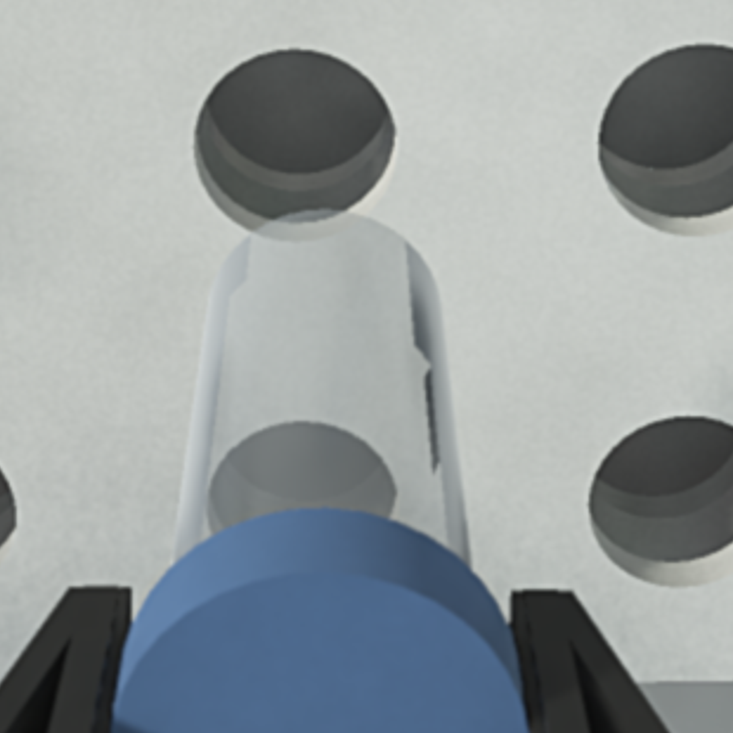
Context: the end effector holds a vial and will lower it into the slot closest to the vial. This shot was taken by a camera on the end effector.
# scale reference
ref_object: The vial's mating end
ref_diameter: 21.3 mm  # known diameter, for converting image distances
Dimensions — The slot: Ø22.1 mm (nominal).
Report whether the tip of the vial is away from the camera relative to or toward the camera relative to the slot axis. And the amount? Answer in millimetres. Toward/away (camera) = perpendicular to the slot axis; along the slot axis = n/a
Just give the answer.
2 mm away
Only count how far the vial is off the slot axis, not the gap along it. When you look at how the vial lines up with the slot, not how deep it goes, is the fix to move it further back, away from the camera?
No
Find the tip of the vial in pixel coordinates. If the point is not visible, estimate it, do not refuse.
(324, 315)
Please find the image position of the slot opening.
(295, 146)
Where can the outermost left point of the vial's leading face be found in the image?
(219, 312)
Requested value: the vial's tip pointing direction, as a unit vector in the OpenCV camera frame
[-0.01, -0.32, 0.95]
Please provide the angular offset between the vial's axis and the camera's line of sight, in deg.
23.3
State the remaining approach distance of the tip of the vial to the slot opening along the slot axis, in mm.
41 mm
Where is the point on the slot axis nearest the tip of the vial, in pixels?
(287, 292)
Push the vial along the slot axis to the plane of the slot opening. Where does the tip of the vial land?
(326, 166)
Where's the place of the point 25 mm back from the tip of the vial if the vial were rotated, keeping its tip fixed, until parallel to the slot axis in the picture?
(323, 439)
